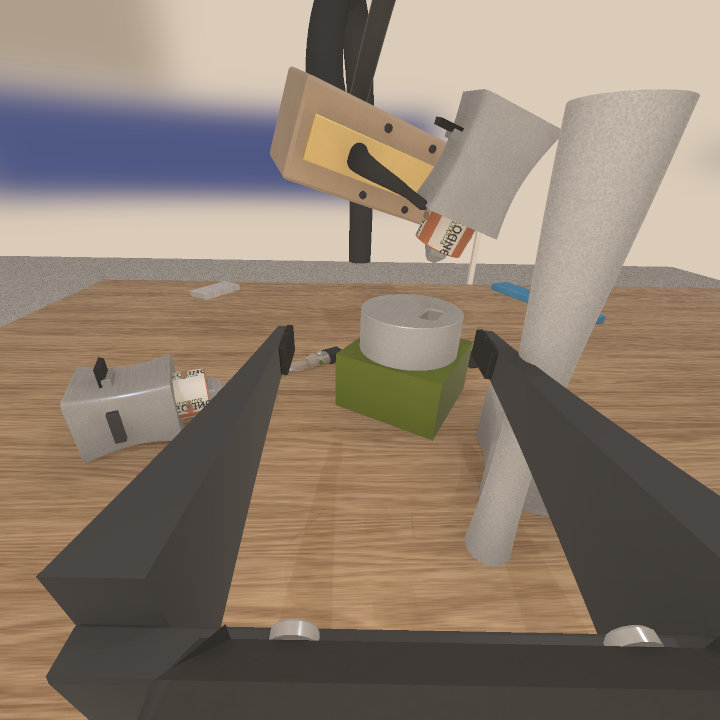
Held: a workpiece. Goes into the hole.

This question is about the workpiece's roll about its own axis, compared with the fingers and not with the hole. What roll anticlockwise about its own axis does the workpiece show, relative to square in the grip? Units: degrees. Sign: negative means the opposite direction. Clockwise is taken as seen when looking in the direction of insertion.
-20.9

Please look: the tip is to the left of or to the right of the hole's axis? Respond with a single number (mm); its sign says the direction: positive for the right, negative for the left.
-4.7

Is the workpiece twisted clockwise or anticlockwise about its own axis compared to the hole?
anticlockwise

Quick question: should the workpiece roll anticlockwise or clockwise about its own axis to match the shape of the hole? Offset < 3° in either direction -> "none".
clockwise

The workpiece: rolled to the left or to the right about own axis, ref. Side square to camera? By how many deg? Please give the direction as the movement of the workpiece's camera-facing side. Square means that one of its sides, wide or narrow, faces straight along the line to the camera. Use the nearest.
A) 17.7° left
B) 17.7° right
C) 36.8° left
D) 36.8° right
B

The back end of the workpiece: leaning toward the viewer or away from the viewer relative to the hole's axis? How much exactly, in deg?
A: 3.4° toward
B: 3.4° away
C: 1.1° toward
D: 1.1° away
A

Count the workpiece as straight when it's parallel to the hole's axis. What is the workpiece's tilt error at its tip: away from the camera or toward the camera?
The tip is off by 3.4° away from the camera.

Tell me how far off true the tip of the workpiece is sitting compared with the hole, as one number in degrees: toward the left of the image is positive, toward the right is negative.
21.6°

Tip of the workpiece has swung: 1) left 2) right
1

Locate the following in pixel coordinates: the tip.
(429, 259)

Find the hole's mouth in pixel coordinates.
(431, 314)

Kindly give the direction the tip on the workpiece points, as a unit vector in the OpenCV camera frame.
[-0.37, 0.75, 0.55]

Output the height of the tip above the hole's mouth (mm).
31.0 mm

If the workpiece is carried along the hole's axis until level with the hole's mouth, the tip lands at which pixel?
(423, 313)

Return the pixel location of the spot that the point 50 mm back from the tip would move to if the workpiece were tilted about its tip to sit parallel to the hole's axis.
(443, 152)
